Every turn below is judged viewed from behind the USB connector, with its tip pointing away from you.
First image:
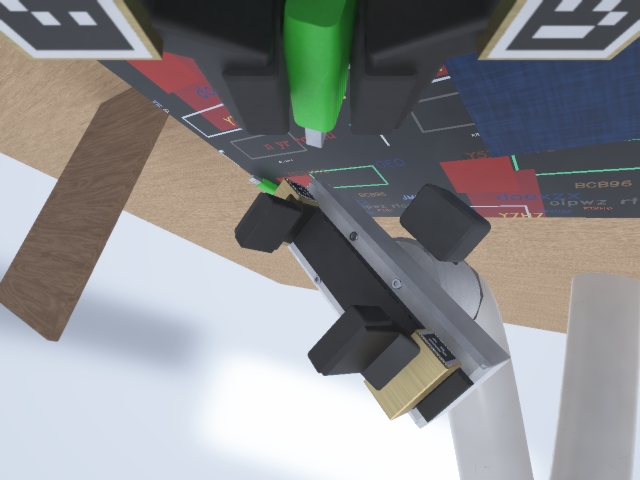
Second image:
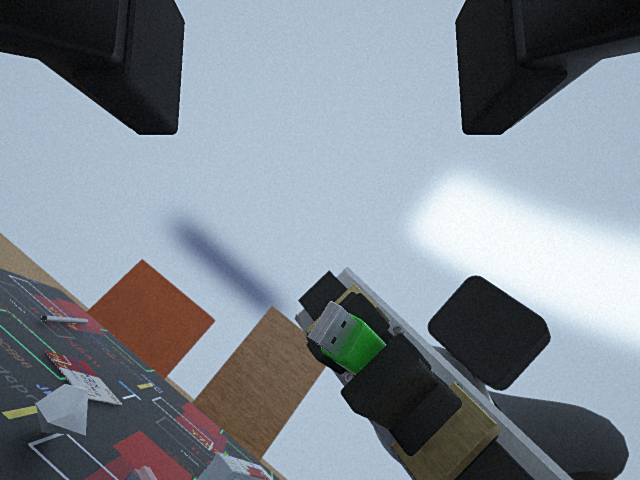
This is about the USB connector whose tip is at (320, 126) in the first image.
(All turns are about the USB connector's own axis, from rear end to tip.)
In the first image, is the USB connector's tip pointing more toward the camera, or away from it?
away

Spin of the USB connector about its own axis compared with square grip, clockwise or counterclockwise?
clockwise

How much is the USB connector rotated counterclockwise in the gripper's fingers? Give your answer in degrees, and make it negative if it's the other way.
-17
